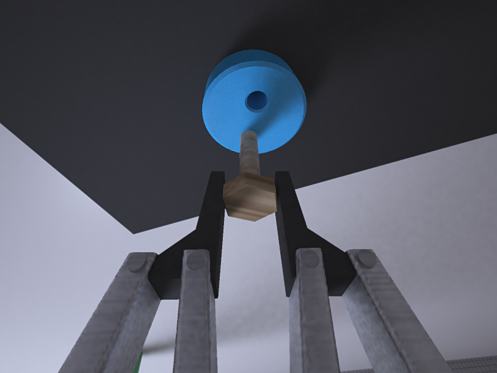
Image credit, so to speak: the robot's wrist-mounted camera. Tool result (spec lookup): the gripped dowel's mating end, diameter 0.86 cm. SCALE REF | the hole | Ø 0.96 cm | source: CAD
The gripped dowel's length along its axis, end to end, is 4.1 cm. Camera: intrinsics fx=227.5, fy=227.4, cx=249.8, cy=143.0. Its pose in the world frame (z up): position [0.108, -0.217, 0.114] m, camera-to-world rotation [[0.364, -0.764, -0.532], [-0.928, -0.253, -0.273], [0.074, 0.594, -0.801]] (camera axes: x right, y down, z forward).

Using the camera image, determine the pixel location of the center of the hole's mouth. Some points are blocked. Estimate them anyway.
(257,101)

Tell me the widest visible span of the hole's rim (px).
21

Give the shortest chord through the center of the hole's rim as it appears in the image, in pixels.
19

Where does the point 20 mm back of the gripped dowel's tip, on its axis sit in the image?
(249,164)

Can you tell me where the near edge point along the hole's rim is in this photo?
(256,91)

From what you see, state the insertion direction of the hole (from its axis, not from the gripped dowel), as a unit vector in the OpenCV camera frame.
[-0.07, -0.59, 0.80]

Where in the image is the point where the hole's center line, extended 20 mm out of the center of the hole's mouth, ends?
(262,124)

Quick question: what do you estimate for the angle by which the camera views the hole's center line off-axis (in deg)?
27

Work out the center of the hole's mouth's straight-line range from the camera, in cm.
10.5 cm

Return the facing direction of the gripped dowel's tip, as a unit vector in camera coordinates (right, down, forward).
[-0.02, -0.62, 0.79]

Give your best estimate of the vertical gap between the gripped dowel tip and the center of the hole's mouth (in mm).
0.4

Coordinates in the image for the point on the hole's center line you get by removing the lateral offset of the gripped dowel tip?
(257,101)

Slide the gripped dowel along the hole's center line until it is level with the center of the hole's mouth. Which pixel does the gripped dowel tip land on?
(248,136)

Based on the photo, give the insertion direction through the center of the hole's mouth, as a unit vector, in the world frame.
[0.00, 0.00, -1.00]

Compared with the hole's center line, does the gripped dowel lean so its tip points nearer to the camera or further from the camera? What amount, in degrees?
1° nearer

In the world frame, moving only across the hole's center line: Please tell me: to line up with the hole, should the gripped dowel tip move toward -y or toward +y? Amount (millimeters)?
3.3 mm +y

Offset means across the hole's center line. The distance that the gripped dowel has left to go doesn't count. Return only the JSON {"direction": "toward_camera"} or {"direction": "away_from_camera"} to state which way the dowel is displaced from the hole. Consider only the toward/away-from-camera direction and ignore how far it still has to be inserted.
{"direction": "away_from_camera"}

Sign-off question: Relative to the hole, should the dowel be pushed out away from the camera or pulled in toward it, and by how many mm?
In toward the camera, 18.6 mm

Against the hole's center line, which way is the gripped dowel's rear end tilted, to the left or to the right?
left

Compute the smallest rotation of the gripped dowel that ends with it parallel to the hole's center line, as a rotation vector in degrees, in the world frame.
[2, 3, 0]

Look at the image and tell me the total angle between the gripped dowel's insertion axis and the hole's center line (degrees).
3
